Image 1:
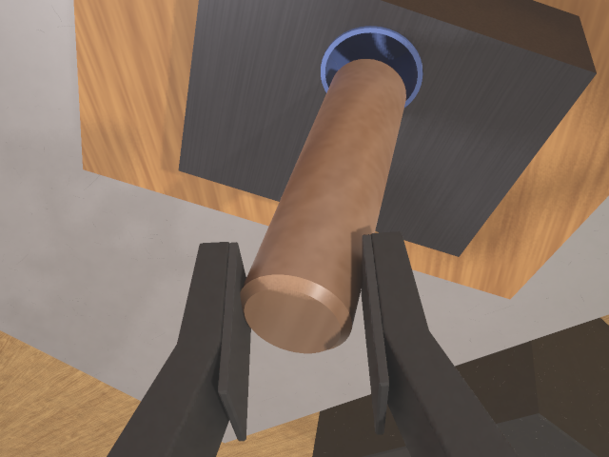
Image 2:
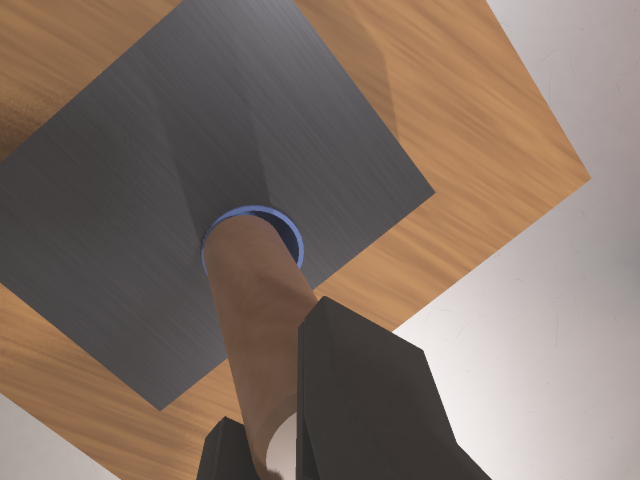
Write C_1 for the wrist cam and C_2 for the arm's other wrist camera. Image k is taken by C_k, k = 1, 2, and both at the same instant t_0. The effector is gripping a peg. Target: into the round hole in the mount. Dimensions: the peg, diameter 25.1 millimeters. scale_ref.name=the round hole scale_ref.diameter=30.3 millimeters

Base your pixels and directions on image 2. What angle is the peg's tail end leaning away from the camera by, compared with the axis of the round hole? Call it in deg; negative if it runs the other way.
-1
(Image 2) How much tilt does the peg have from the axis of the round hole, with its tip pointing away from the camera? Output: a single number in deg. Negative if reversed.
1
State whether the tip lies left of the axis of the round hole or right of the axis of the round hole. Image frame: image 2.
left
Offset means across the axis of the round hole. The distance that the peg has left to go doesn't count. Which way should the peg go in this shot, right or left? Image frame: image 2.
It should go right.
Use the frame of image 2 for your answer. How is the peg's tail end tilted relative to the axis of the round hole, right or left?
right
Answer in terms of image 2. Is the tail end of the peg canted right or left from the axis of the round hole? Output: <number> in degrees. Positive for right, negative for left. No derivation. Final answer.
6
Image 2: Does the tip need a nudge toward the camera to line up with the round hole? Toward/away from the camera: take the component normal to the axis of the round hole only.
no
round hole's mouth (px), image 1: (370, 75)
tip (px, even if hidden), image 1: (368, 91)
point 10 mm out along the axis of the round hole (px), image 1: (367, 92)
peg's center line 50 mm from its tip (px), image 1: (337, 184)
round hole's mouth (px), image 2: (253, 254)
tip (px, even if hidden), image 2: (242, 250)
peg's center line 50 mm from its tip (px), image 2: (272, 323)
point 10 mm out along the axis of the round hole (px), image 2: (255, 266)
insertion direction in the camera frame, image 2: [-0.17, -0.37, 0.91]
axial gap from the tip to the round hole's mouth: 3 mm
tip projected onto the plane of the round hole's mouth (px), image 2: (242, 247)
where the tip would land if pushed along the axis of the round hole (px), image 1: (369, 87)
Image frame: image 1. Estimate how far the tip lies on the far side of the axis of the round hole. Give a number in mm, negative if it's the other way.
4
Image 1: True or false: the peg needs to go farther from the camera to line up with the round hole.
False
